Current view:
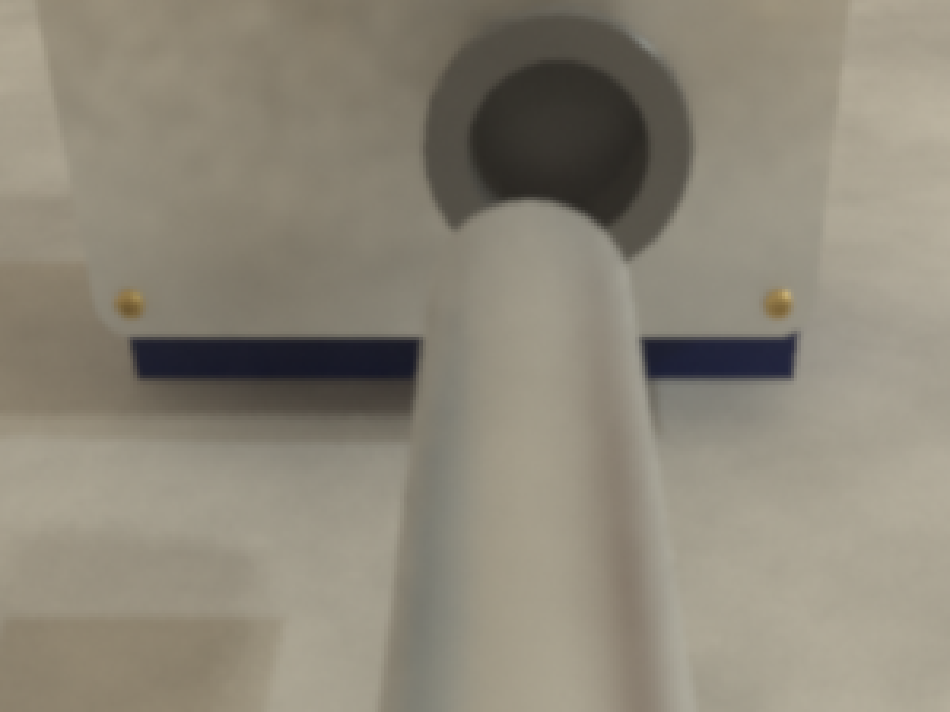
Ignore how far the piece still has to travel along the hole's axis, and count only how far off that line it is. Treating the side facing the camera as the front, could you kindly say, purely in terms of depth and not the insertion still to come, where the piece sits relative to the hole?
Behind it
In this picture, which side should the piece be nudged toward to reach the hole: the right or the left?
It should be nudged toward the right.
